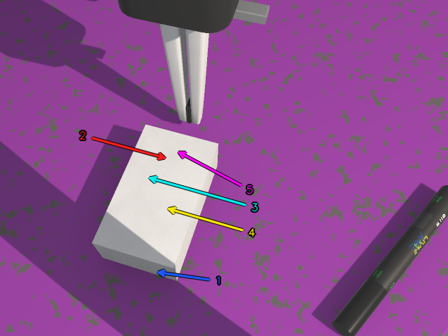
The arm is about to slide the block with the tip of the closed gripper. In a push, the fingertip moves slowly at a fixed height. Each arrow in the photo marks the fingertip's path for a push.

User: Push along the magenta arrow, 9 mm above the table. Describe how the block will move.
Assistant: It slides, and turns counterclockwise by about 35° (seen from above).
